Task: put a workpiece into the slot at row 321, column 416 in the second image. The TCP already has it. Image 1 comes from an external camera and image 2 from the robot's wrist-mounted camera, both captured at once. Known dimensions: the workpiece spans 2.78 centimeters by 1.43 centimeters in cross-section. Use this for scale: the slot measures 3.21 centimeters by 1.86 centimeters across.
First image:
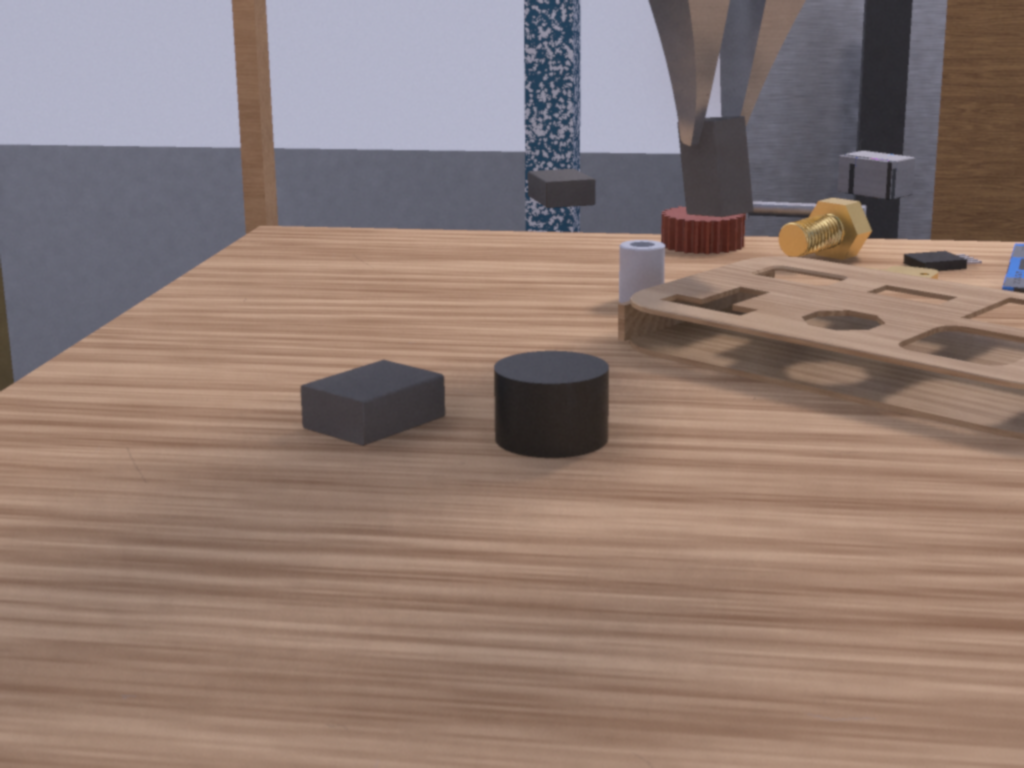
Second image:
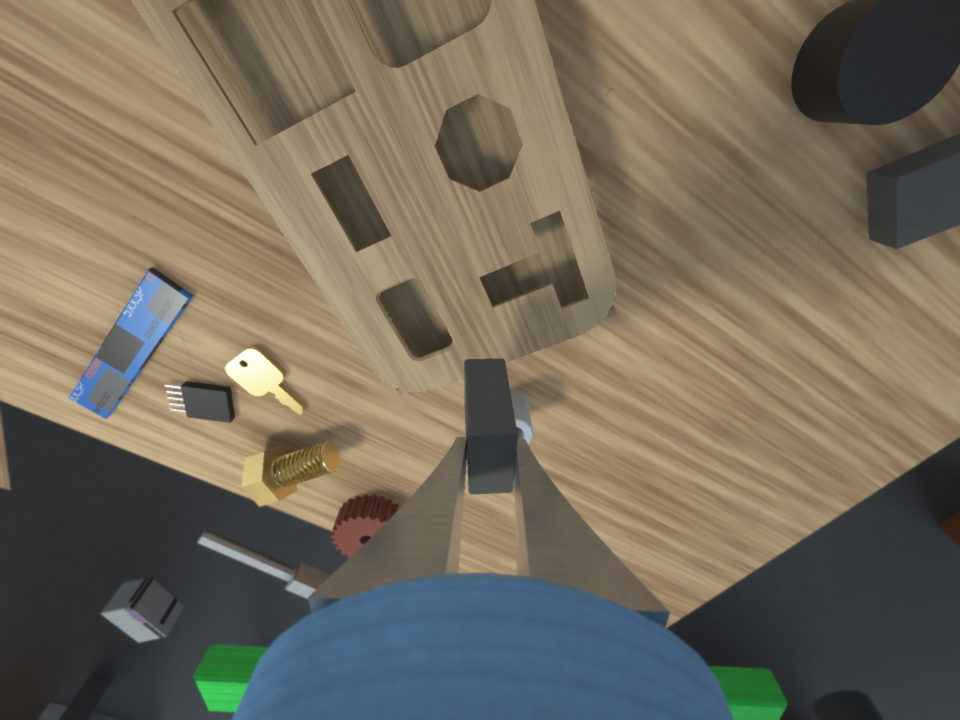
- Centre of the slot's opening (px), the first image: (799, 275)
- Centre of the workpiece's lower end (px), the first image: (719, 213)
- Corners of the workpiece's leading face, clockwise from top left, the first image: (685, 214), (717, 209), (755, 211), (722, 217)
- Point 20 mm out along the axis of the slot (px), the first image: (801, 223)
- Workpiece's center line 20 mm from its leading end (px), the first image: (714, 160)
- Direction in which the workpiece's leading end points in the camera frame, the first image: [0.12, 0.97, 0.20]
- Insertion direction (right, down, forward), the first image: [0.01, 0.96, 0.29]
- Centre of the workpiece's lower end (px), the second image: (483, 388)
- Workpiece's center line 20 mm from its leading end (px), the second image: (488, 428)
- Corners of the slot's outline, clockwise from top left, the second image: (375, 294), (418, 276), (455, 345), (414, 361)
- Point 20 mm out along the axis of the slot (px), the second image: (409, 345)
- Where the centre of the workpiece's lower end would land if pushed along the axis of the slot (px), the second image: (483, 356)
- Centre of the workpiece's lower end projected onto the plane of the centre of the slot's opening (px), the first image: (717, 273)
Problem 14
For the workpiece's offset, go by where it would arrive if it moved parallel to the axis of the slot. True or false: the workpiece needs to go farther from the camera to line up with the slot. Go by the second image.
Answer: False
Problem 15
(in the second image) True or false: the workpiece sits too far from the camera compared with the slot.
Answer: True
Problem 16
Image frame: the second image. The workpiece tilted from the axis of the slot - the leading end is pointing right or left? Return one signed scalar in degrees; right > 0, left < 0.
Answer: -5
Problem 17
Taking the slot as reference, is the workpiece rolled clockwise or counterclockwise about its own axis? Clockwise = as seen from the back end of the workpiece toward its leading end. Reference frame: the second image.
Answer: Clockwise
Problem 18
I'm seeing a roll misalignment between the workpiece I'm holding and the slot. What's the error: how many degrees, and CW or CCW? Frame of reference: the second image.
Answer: 24° CW
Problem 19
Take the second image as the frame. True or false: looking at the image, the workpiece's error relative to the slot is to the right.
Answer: True
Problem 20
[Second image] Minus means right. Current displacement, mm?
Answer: -29 mm
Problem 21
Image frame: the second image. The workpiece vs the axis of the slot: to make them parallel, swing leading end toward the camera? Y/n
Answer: No
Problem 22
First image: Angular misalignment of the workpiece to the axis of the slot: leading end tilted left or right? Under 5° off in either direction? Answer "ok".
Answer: Right
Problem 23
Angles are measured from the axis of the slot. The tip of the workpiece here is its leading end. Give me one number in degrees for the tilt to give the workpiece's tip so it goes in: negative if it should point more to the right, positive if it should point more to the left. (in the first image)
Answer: +7°
